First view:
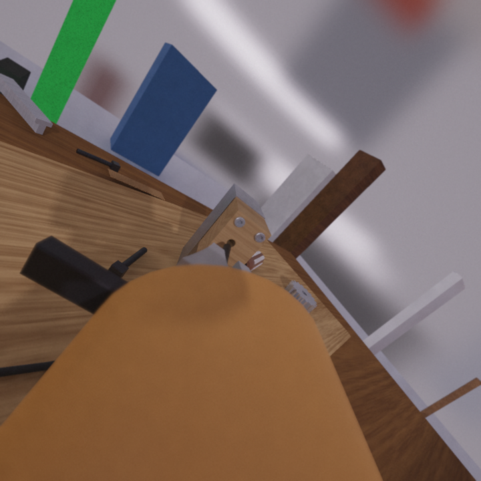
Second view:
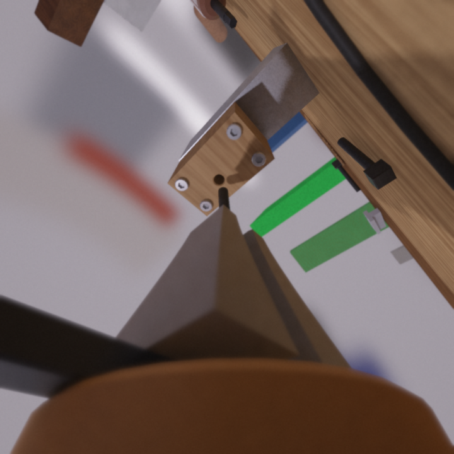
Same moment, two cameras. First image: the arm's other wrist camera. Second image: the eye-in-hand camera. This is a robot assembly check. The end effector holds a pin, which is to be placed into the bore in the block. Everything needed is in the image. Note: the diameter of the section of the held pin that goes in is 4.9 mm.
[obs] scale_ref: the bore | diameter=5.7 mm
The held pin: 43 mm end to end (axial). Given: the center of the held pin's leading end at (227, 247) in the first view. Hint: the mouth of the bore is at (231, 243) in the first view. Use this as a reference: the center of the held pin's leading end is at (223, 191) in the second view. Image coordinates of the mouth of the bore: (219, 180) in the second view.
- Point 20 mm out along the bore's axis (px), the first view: (231, 258)
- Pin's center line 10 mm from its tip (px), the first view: (225, 253)
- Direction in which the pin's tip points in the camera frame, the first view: [0.04, -0.33, 0.94]
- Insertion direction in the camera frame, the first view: [-0.05, -0.41, 0.91]
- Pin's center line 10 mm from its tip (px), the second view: (224, 203)
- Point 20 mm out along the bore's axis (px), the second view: (216, 198)
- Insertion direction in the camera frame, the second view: [0.03, -0.58, 0.81]
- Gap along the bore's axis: 8.6 mm
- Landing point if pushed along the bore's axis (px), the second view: (223, 183)
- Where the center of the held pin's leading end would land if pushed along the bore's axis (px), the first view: (227, 241)

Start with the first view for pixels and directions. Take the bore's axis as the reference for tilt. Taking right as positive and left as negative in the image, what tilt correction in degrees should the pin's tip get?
-5°

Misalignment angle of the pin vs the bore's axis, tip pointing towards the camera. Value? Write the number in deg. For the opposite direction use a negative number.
-5

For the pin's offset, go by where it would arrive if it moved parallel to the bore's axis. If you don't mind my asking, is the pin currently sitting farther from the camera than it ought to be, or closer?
closer

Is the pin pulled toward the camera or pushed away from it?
pulled

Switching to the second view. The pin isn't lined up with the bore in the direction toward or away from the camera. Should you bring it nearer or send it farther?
Nearer

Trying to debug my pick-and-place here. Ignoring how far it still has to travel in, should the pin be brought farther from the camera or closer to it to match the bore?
Closer
